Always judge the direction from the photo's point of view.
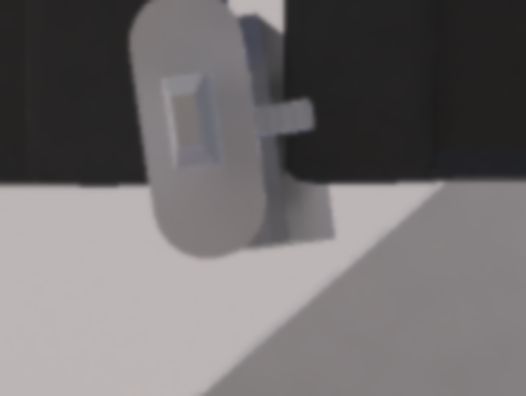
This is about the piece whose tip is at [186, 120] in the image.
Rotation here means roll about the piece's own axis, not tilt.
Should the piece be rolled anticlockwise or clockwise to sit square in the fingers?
clockwise

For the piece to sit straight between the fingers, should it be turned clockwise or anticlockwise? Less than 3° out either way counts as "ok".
clockwise
